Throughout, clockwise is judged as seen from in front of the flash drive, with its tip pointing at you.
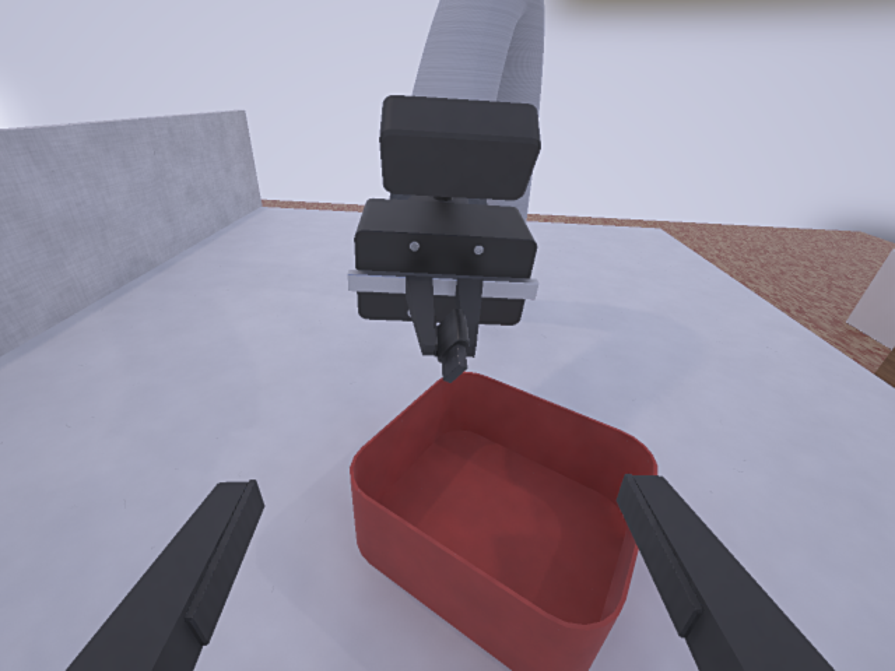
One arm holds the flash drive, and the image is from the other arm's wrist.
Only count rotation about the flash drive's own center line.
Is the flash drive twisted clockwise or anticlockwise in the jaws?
Clockwise
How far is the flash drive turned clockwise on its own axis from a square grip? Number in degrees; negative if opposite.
30
